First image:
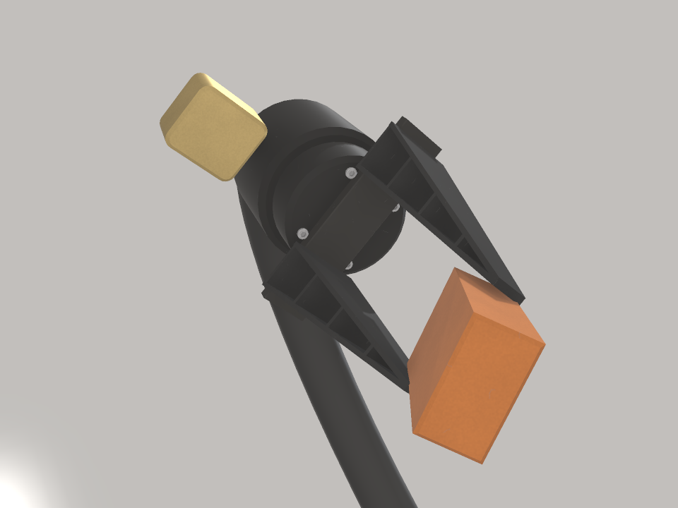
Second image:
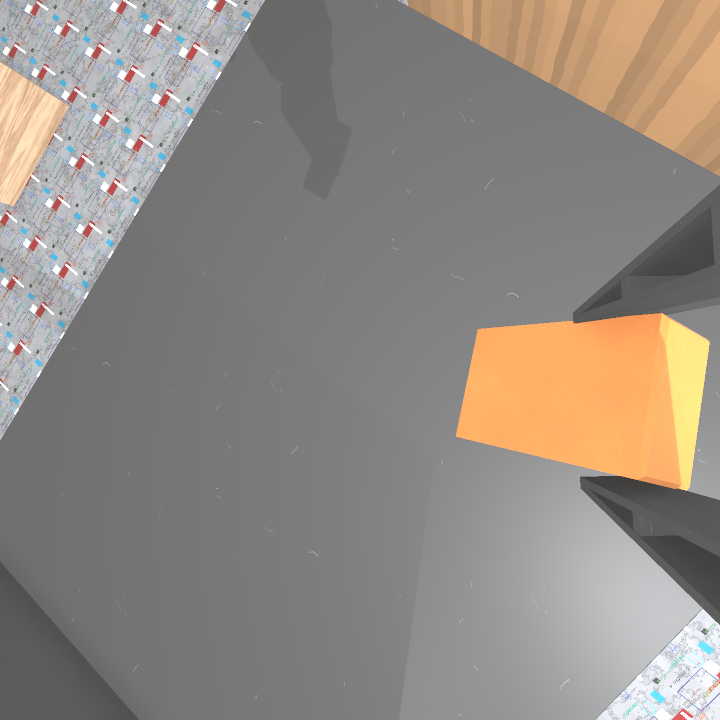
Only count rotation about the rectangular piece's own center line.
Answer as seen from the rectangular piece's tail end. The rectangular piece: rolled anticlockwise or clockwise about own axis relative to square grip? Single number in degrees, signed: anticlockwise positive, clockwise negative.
-14
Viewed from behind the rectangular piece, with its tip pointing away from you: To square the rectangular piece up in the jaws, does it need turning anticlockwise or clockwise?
Anticlockwise
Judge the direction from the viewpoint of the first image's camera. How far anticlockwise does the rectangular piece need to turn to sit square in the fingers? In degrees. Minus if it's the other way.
-14
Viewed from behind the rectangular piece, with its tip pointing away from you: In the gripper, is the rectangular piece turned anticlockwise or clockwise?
Clockwise
